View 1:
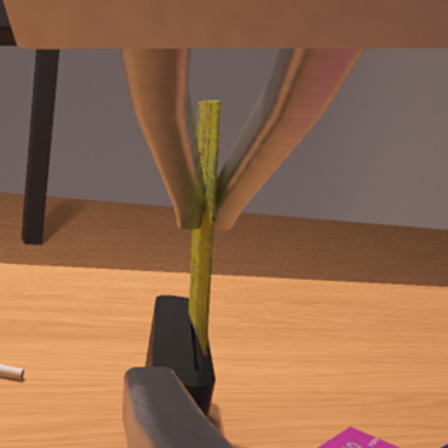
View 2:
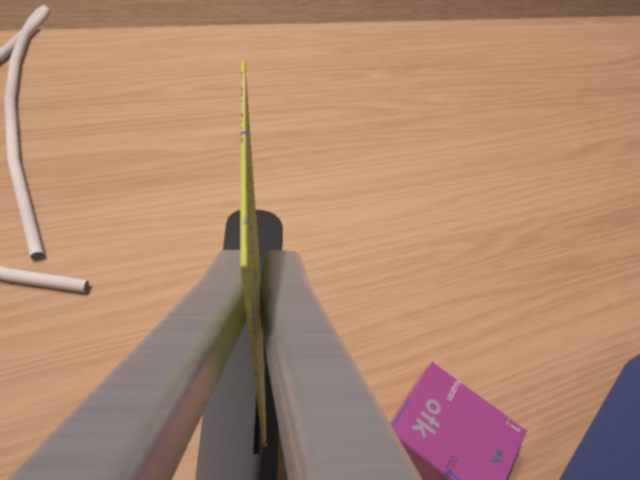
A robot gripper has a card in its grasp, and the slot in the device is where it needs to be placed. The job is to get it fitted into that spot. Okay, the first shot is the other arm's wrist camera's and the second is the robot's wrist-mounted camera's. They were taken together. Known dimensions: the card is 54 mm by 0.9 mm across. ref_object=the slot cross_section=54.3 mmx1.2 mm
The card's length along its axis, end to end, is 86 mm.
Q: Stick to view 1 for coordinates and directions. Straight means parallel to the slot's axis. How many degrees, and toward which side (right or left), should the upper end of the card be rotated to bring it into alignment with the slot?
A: 7° to the right
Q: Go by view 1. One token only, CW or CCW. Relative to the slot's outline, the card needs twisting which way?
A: CW
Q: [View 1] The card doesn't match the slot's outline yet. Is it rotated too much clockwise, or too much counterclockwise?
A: It's rotated too much counterclockwise.
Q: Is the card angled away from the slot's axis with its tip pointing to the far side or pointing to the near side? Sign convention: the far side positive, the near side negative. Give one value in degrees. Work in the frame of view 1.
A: 0
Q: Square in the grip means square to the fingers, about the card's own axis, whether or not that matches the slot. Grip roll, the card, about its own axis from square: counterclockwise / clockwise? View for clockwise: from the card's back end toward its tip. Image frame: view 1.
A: counterclockwise
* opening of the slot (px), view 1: (194, 344)
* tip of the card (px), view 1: (196, 332)
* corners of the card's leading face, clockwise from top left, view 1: (188, 313), (190, 313), (206, 354), (203, 354)
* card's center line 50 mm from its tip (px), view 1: (203, 204)
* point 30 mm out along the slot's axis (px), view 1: (207, 272)
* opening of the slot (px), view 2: (260, 364)
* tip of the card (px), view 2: (262, 357)
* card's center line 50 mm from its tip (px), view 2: (253, 263)
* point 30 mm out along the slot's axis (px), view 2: (269, 319)
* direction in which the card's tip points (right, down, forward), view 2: [-0.06, 0.63, 0.77]
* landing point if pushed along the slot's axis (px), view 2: (260, 364)
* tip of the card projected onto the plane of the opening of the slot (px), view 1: (194, 344)
